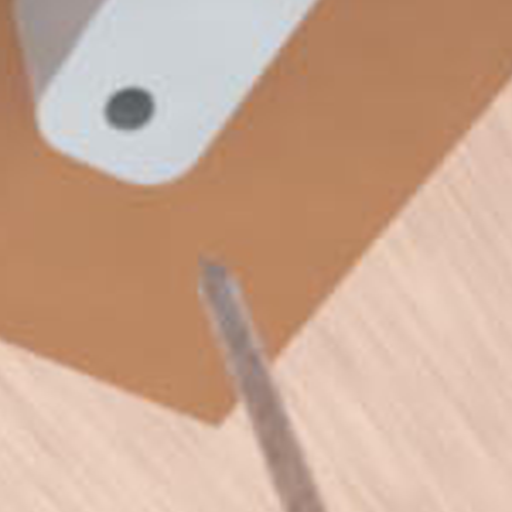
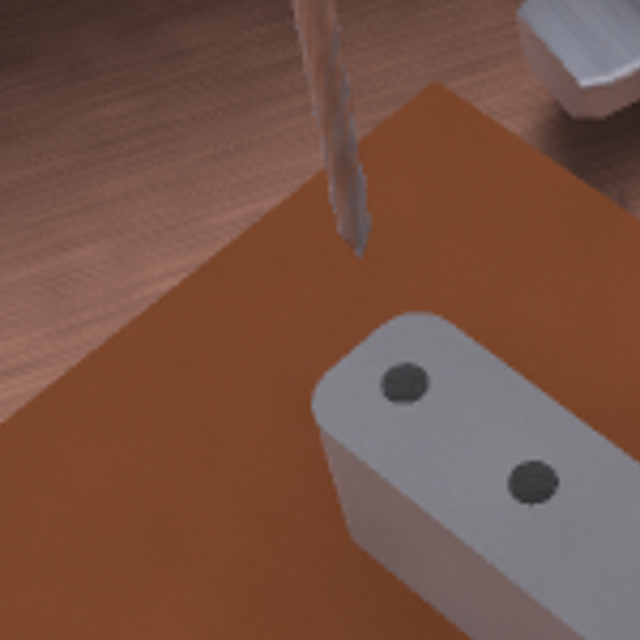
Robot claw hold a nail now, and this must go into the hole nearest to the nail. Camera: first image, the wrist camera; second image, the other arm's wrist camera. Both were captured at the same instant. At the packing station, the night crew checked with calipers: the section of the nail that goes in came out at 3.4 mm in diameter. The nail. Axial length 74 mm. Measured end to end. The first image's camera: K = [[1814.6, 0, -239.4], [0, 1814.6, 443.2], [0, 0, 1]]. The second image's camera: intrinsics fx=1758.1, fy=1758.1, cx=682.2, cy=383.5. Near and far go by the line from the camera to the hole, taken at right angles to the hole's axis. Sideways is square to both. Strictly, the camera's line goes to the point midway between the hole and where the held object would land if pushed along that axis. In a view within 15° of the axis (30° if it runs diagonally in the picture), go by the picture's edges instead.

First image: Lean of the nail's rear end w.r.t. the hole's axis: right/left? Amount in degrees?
Right, 2 degrees

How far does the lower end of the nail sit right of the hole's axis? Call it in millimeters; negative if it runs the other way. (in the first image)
3.1

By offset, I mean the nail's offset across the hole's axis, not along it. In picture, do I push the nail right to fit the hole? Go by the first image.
No

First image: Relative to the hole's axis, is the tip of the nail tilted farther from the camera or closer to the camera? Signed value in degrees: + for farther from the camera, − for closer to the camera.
2

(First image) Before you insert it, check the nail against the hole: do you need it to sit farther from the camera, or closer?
Closer

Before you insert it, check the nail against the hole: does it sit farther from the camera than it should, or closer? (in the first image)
Farther

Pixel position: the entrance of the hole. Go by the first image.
[129, 109]

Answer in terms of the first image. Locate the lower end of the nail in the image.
[205, 256]

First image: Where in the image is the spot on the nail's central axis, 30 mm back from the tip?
[277, 441]

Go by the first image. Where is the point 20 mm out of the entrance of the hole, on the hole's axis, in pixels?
[158, 207]

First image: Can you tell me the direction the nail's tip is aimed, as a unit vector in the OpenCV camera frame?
[-0.02, -0.62, 0.79]

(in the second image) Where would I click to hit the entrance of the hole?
[404, 383]

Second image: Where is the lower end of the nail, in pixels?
[359, 255]

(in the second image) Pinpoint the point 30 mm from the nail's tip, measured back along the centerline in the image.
[322, 54]

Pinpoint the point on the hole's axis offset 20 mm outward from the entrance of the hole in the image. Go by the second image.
[383, 280]

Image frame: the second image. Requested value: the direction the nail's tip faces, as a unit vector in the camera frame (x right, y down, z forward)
[-0.05, 0.52, 0.85]

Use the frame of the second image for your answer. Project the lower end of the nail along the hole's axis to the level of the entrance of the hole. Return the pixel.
[393, 406]

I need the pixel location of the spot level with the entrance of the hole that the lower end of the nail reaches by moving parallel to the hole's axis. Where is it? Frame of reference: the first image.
[159, 110]

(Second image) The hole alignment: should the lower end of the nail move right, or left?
Right
